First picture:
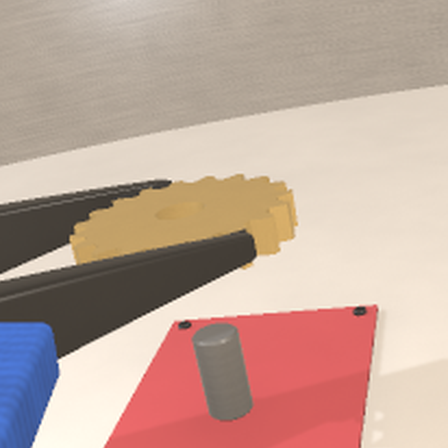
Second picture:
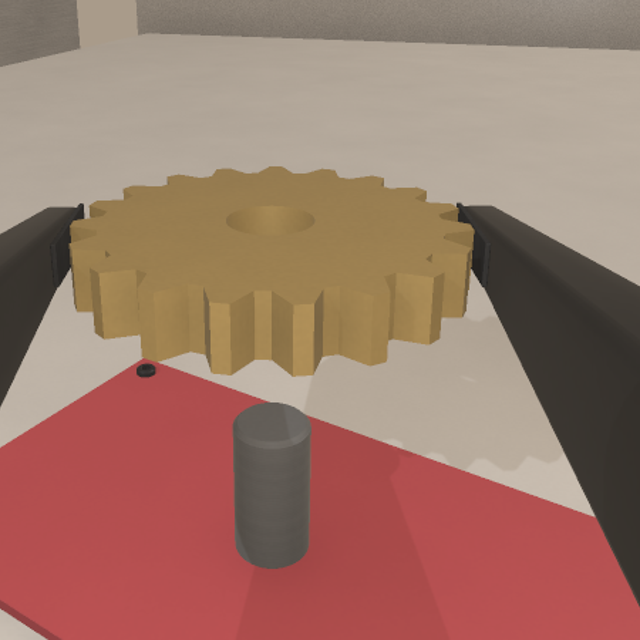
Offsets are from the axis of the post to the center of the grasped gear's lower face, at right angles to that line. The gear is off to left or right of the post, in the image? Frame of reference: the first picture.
Left
